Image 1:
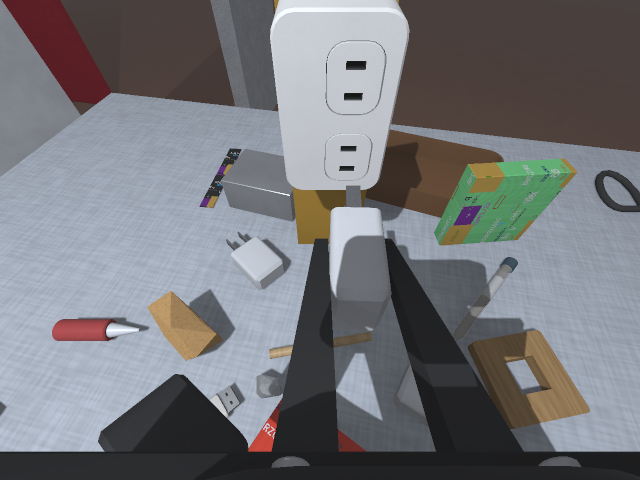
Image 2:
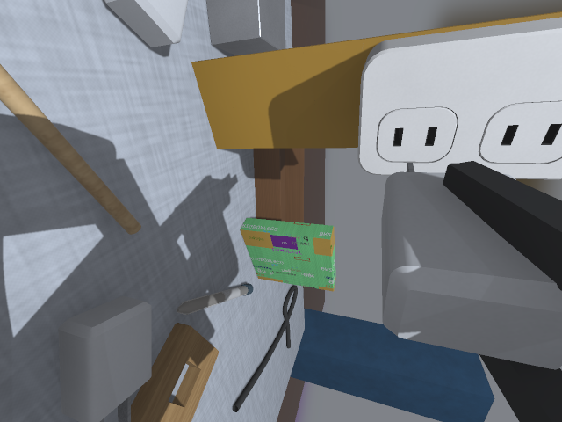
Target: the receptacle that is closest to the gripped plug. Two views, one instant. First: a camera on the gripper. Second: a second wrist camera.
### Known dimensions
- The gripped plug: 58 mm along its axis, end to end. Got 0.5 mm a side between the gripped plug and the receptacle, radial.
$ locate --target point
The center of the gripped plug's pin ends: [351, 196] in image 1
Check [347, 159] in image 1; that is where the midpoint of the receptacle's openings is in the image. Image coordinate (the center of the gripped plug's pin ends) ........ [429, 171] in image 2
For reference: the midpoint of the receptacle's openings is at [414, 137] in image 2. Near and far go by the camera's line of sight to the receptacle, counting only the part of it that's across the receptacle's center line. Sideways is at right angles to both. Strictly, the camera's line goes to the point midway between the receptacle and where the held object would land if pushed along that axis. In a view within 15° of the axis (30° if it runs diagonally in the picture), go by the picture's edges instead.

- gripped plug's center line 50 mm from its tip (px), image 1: [355, 294]
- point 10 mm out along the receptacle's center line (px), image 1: [348, 171]
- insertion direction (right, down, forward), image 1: [0.00, -0.79, 0.61]
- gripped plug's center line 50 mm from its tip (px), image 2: [469, 289]
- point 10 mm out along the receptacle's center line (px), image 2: [416, 146]
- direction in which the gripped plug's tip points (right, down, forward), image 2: [0.30, -0.56, 0.77]
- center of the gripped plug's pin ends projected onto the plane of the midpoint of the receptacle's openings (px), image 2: [419, 136]
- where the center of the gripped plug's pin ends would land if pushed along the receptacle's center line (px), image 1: [347, 155]
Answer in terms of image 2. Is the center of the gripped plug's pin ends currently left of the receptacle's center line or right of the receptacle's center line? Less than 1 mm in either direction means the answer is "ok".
right
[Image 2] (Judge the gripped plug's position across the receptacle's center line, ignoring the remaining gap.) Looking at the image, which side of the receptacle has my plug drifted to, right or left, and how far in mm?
Right, 2 mm
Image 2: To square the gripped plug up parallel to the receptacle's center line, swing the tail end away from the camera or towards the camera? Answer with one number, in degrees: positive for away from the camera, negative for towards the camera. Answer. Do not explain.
2
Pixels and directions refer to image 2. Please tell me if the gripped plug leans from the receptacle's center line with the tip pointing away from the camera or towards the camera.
away
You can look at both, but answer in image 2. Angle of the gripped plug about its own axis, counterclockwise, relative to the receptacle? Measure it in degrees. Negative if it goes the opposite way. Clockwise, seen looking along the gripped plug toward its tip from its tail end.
0
